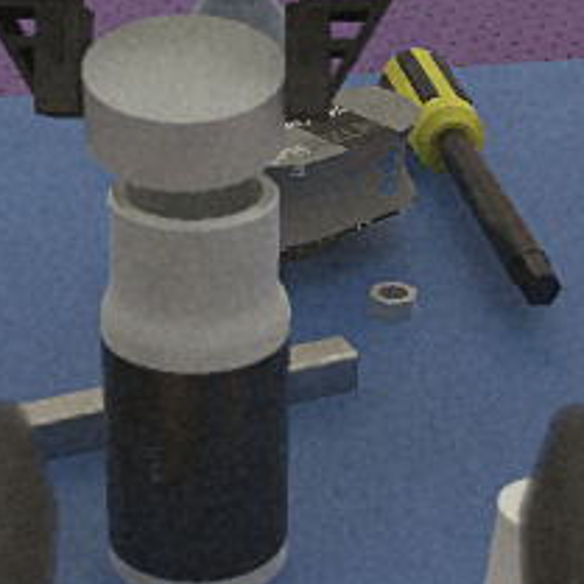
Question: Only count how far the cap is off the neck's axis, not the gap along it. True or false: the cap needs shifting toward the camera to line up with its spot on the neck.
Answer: True

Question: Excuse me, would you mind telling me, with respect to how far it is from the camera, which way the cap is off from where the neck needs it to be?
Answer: Too far from the camera

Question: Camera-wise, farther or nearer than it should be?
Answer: Farther

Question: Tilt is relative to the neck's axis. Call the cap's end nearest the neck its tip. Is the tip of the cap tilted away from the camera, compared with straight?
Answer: Yes

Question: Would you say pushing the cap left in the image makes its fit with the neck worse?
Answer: Yes

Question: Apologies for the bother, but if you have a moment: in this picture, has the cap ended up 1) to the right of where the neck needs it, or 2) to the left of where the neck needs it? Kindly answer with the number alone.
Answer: 2
